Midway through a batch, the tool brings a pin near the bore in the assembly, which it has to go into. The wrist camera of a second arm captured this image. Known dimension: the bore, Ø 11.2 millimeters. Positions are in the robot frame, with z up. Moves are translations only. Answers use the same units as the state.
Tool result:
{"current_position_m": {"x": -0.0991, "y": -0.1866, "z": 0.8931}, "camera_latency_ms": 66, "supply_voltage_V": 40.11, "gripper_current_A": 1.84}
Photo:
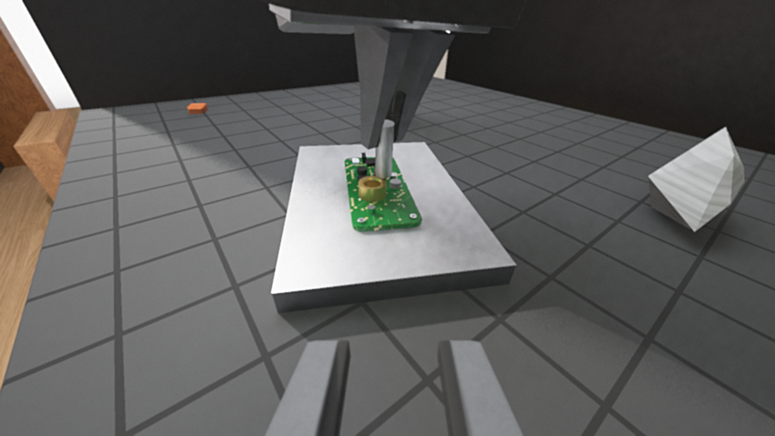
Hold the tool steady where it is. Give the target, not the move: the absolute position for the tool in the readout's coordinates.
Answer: {"x": -0.0991, "y": -0.1866, "z": 0.8931}
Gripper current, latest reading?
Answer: 1.84 A
